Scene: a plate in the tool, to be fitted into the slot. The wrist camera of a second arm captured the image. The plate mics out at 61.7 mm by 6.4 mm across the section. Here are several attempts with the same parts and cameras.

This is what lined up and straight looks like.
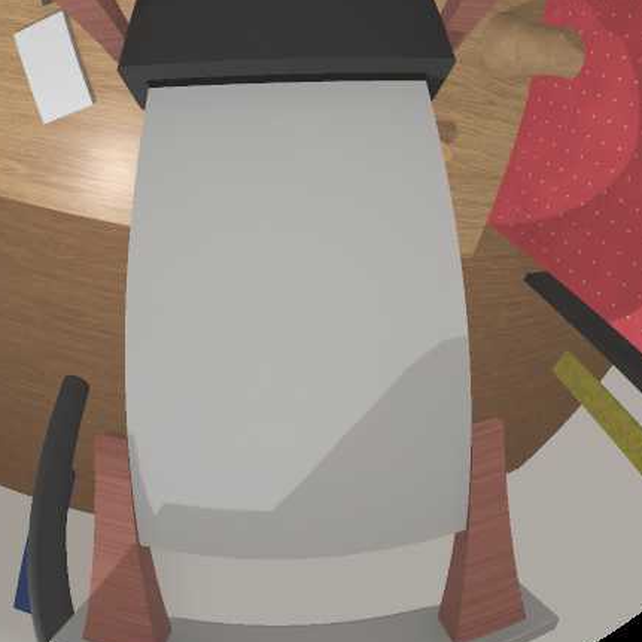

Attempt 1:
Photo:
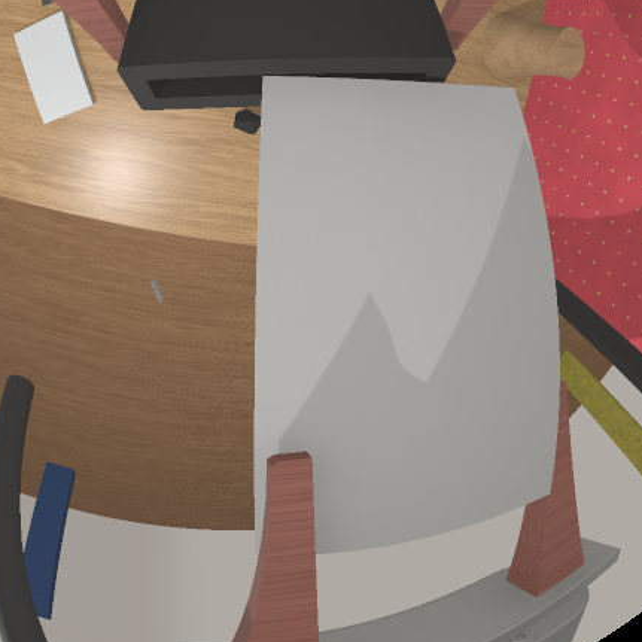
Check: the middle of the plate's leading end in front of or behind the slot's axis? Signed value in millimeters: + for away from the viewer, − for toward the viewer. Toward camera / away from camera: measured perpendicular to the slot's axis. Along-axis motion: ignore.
+5.5

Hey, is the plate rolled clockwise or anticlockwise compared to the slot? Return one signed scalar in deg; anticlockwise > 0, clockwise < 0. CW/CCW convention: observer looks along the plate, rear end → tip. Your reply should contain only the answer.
-2
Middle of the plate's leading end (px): (398, 87)
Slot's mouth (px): (288, 84)

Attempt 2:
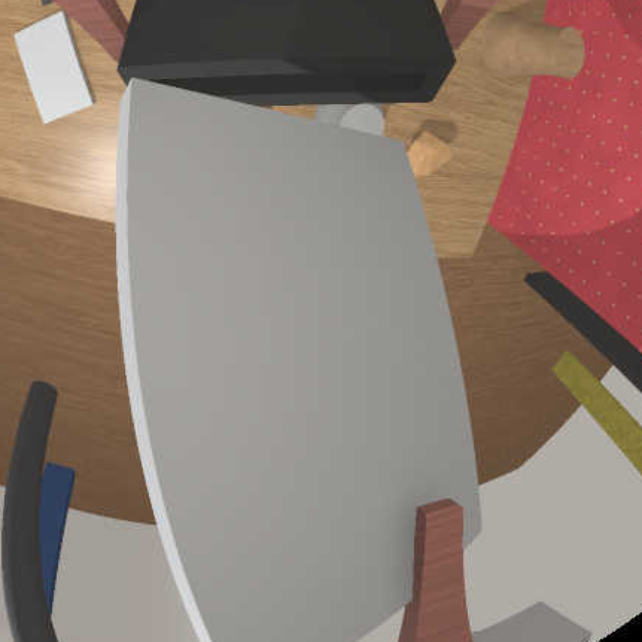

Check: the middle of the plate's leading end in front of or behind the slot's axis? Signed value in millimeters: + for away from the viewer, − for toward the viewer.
-8.1

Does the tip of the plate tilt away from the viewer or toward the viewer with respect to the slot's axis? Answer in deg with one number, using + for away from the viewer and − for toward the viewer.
+1

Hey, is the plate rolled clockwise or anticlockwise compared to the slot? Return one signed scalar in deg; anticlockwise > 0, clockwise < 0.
-37
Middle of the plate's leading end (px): (291, 124)
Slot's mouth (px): (288, 84)

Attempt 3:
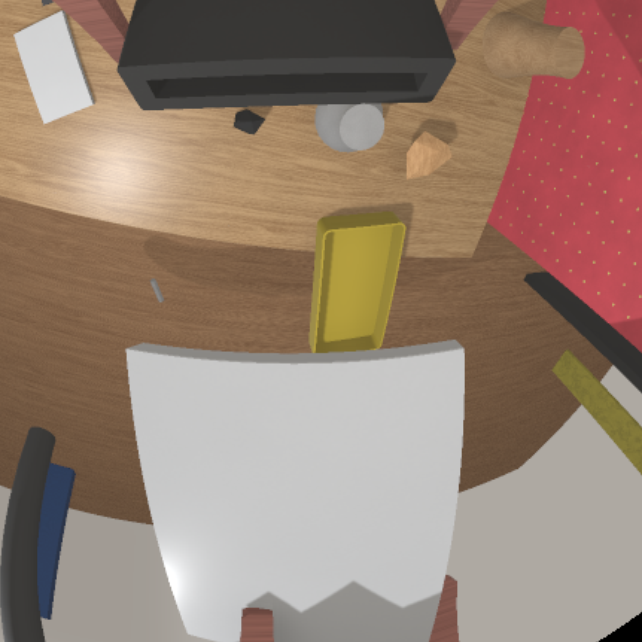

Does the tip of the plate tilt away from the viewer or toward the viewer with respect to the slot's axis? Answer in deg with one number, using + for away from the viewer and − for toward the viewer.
-8

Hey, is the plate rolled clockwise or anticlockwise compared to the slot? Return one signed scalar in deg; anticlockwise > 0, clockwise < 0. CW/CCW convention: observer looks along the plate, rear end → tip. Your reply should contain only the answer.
+12
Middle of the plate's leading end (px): (283, 357)
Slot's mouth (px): (288, 84)
